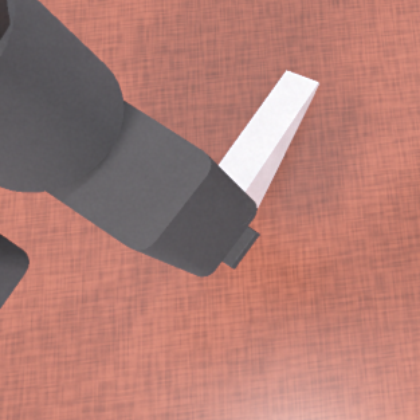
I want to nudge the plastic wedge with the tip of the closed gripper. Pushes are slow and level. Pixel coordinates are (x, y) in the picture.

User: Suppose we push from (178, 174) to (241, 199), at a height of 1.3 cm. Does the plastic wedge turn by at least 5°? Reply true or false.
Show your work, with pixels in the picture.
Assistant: In the picture, it goes mostly right.
The center of mass is at (258, 152).
The push's line passes below the center of mass.
Pushing right, below the center of mass, turns it counterclockwise.
Answer: true
